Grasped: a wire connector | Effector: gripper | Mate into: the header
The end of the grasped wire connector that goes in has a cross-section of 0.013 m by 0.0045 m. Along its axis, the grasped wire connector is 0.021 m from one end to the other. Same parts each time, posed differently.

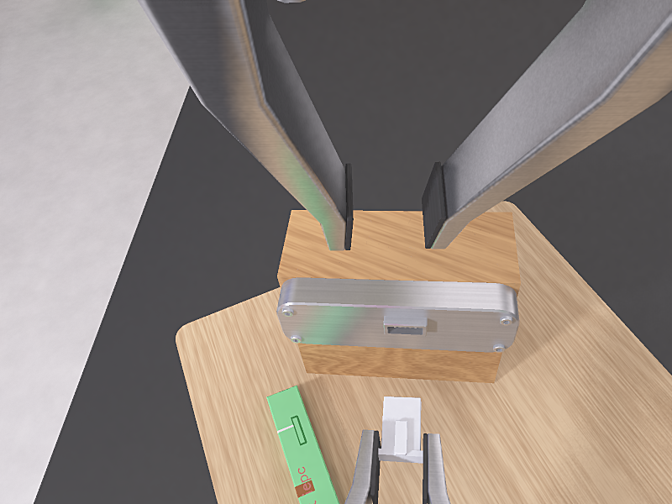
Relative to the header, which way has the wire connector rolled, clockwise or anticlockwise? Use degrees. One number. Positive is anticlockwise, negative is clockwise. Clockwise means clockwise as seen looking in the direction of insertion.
1

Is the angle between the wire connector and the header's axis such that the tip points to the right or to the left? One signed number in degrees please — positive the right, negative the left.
0

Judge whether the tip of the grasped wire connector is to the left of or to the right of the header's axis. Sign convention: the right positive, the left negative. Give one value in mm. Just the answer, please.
0

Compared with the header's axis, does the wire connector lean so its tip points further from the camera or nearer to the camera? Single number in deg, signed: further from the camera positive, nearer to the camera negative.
5

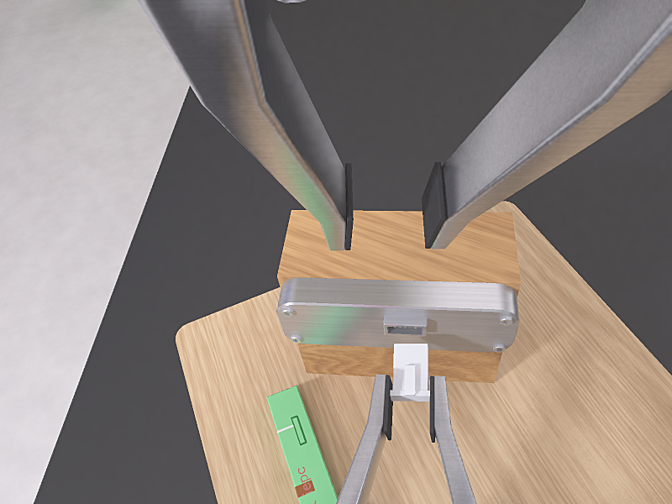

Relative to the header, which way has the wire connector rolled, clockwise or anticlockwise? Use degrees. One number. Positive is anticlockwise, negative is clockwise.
5

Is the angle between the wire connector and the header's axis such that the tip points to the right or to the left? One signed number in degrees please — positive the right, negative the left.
-1

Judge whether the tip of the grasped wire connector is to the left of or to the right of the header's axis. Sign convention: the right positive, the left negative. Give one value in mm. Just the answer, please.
3

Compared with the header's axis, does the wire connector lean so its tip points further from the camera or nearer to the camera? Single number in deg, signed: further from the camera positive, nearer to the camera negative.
-2

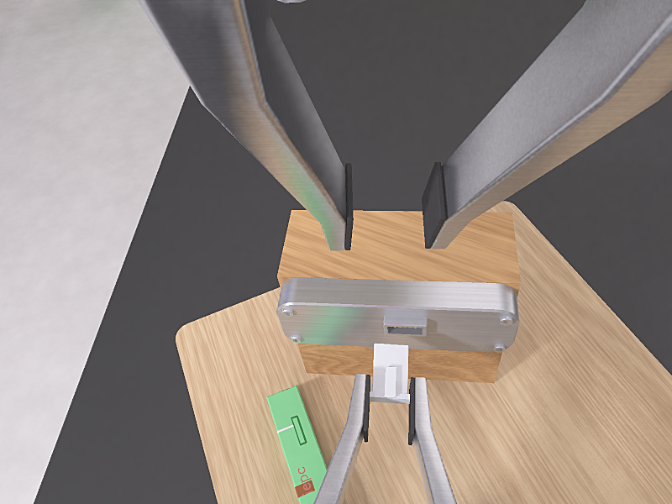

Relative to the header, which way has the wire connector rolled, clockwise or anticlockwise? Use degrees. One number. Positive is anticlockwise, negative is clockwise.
-4

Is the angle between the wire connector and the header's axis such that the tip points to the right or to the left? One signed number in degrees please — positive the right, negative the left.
-1

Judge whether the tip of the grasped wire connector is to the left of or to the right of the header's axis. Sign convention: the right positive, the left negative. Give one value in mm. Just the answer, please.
-5

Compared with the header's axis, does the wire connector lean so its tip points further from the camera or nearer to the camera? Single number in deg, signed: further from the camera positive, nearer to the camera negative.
-4

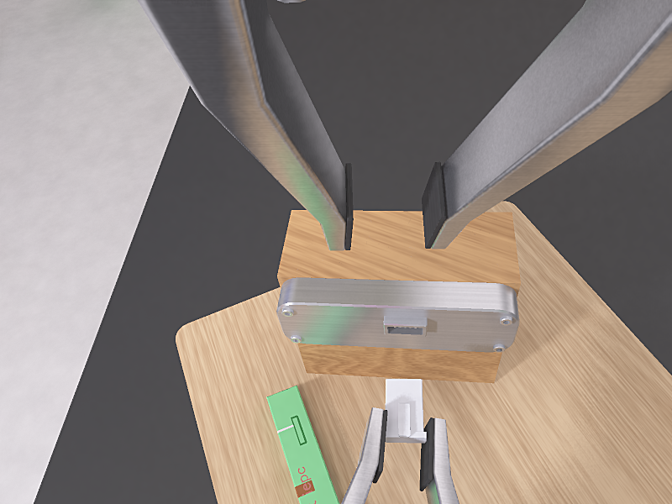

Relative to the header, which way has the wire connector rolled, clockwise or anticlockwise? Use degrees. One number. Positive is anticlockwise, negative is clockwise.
1

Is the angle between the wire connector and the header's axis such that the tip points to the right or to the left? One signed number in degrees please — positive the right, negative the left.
-2

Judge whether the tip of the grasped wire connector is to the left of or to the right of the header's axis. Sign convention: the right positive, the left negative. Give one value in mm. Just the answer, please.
0

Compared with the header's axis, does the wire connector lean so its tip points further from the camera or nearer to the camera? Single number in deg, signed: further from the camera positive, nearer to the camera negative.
0
